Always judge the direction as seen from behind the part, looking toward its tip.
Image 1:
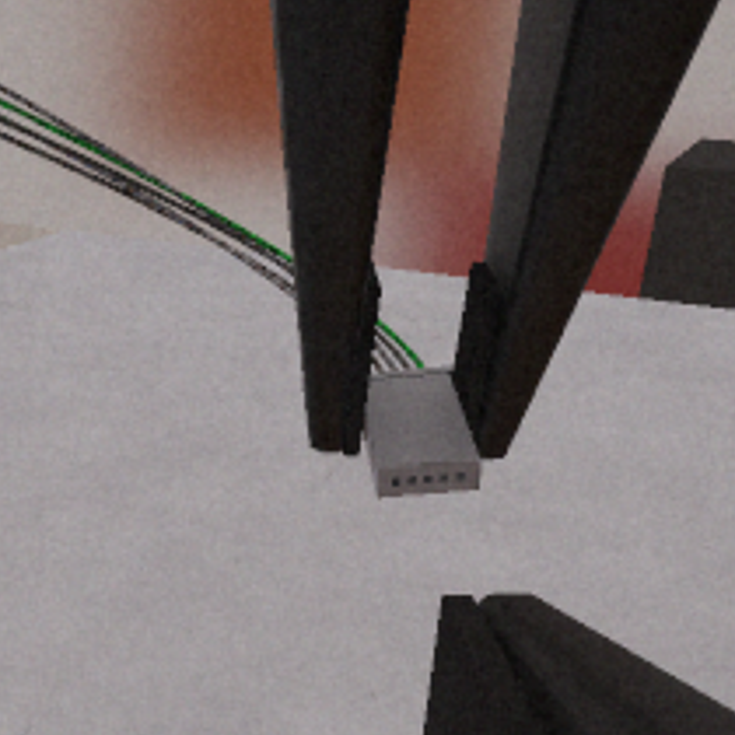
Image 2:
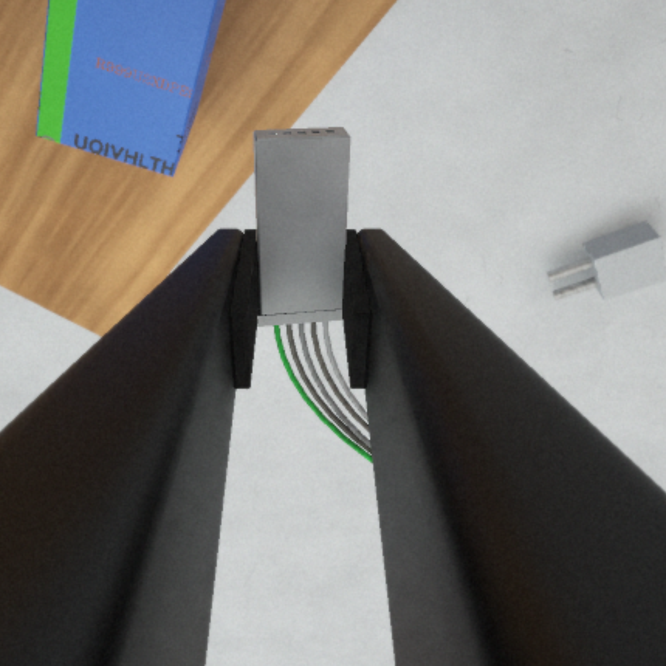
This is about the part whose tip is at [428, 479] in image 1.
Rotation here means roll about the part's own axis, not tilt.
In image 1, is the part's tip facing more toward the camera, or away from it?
toward

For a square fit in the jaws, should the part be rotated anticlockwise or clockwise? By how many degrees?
anticlockwise, 8 deg
